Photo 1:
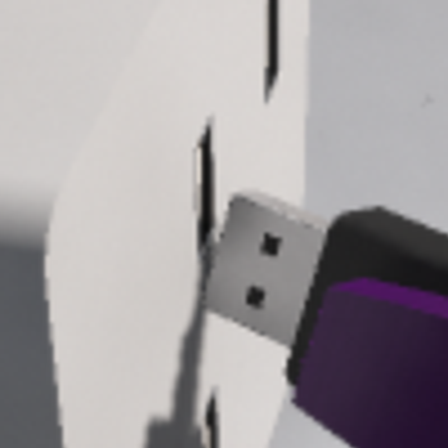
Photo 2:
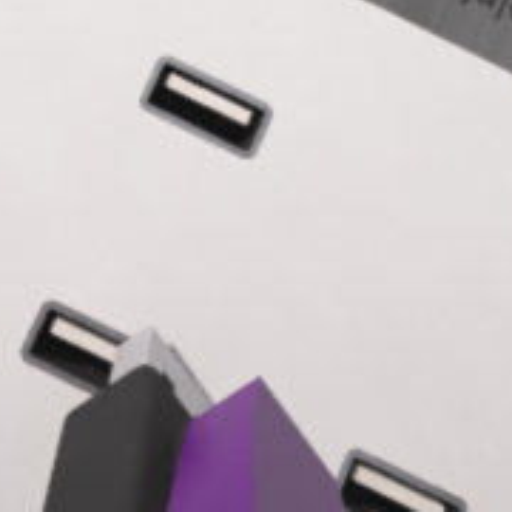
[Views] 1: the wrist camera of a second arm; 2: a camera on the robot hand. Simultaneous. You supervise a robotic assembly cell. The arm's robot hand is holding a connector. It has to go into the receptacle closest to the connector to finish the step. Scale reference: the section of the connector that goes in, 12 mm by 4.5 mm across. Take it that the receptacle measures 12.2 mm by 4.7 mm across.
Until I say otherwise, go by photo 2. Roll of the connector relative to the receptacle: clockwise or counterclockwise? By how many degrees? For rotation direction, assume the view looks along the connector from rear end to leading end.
28.3° clockwise
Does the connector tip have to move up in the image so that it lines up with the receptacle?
Yes
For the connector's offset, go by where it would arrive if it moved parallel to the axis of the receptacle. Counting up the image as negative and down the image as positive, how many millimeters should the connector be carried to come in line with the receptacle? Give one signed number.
-2.2 mm
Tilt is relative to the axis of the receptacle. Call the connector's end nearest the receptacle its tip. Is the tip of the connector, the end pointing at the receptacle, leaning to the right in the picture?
Yes
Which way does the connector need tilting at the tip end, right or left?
Left
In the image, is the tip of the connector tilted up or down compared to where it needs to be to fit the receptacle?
up
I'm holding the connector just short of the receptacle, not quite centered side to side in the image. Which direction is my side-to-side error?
Rightward.
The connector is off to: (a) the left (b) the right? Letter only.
b
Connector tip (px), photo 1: x=226, y=247
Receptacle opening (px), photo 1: x=204, y=189
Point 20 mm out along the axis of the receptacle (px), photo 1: x=414, y=221
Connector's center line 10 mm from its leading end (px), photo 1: x=312, y=285
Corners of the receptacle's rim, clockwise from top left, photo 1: x=210, y=121, x=212, y=225, x=199, y=255, x=196, y=151
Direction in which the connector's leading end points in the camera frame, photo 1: [-0.80, -0.41, 0.45]
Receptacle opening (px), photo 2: x=93, y=356
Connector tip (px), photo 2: x=168, y=382
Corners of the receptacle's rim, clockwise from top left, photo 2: x=49, y=306, x=158, y=359, x=137, y=407, x=27, y=353
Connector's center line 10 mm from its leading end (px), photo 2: x=162, y=448
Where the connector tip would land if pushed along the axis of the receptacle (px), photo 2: x=166, y=378
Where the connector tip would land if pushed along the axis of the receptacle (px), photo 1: x=209, y=244
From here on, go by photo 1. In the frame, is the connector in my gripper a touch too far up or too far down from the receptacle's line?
down
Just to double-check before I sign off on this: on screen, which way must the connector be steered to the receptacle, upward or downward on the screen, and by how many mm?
Upward, 5.2 mm
